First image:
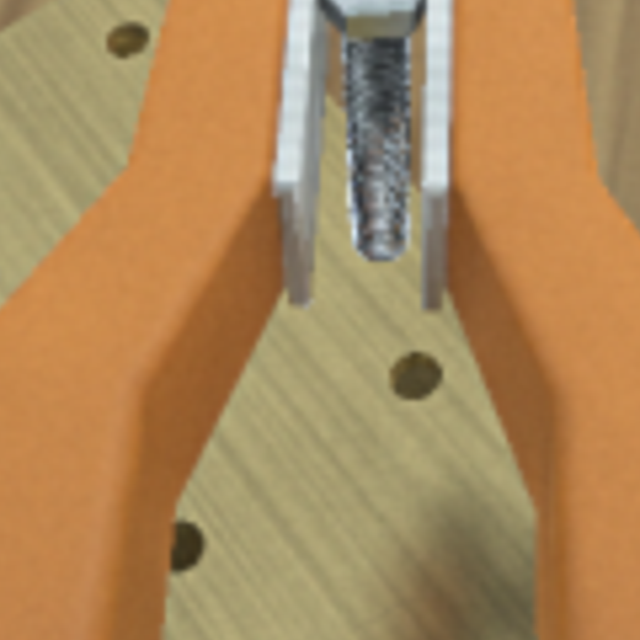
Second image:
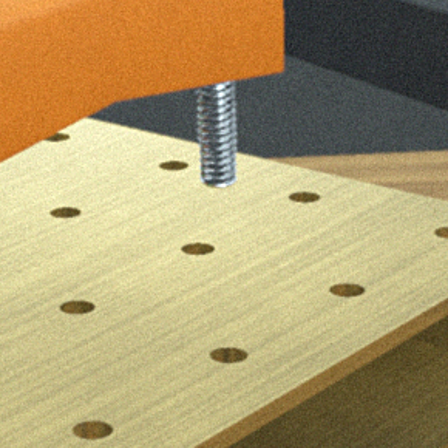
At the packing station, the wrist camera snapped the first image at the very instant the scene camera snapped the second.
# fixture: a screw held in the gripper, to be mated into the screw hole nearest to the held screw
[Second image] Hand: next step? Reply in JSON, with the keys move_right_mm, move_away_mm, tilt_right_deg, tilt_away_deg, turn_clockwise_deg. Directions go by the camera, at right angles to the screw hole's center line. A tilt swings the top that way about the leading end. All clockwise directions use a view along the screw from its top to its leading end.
{"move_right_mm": 0.8, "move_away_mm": 1.0, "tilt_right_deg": 0, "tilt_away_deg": 9, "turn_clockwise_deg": 0}
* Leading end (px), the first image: [380, 239]
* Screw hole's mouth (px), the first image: [415, 376]
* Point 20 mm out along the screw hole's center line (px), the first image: [382, 266]
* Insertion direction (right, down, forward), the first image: [0.14, 0.61, 0.78]
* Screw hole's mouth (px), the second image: [228, 355]
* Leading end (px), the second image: [218, 180]
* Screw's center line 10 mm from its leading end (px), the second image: [216, 113]
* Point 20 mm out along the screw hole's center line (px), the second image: [225, 218]
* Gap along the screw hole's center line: 0.0258 m
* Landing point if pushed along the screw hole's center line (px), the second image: [222, 358]
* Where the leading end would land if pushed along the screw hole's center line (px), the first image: [422, 385]
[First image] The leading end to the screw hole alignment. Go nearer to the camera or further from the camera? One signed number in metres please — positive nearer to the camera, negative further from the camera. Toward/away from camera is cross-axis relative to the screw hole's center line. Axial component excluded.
-0.0012
